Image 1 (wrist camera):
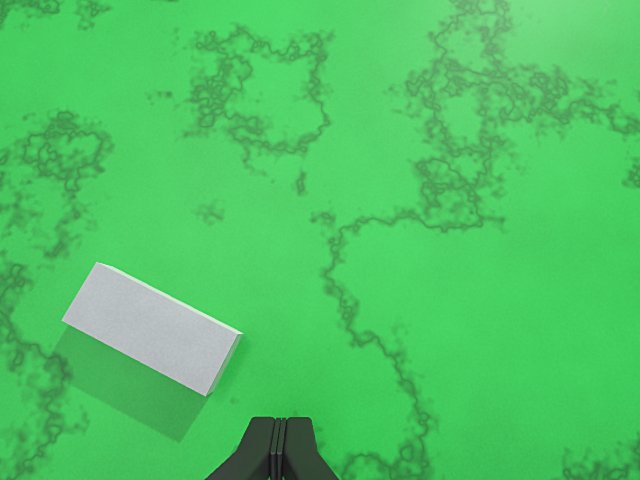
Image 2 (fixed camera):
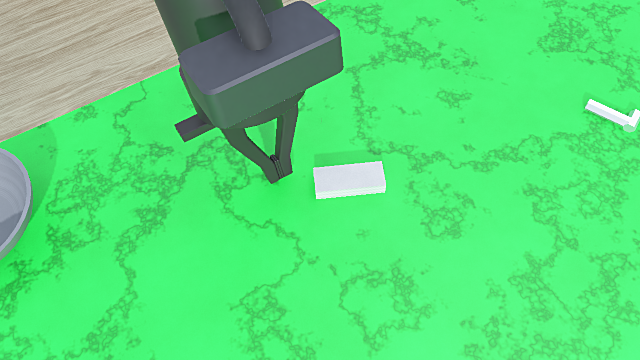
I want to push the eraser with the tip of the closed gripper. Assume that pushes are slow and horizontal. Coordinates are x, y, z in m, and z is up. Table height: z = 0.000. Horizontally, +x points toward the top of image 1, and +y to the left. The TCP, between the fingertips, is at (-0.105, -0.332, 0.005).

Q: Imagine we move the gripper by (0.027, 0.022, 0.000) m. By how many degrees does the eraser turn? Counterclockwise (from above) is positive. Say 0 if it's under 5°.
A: 7

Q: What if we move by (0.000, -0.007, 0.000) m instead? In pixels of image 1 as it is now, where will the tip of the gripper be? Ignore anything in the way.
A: (304, 430)
